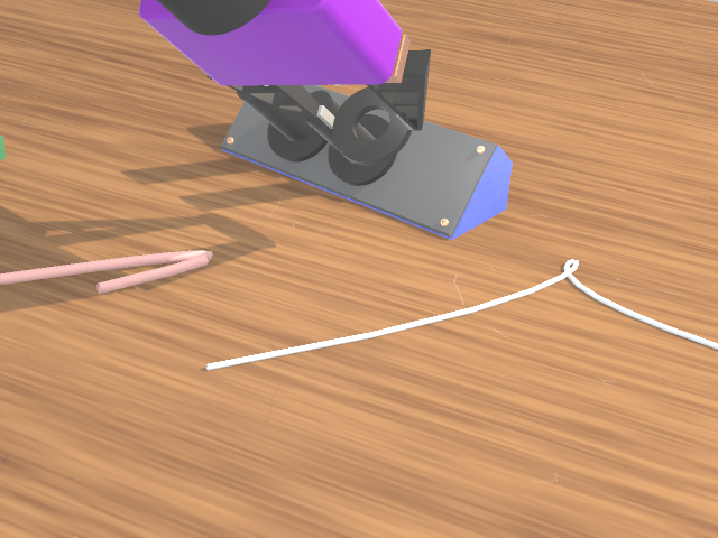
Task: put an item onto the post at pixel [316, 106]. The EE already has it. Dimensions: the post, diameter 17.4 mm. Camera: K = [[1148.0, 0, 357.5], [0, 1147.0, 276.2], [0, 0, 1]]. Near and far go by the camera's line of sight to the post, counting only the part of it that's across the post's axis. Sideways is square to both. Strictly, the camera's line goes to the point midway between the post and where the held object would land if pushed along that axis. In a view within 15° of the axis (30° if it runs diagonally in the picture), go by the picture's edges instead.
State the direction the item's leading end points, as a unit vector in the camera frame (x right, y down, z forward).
[0.38, 0.33, 0.86]
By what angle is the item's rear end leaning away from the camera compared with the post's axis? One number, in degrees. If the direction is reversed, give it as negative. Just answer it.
-2
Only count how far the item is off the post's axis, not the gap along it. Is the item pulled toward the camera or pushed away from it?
pulled
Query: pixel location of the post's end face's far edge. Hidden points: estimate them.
[306, 97]
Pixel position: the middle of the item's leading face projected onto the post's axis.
[313, 104]
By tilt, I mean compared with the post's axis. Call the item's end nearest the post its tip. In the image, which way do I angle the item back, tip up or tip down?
Tip up
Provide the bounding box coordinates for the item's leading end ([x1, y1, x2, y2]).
[336, 89, 413, 165]
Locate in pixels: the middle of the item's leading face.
[374, 127]
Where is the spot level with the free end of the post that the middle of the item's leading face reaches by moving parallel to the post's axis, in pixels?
[377, 130]
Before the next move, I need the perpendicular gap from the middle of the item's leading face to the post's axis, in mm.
38
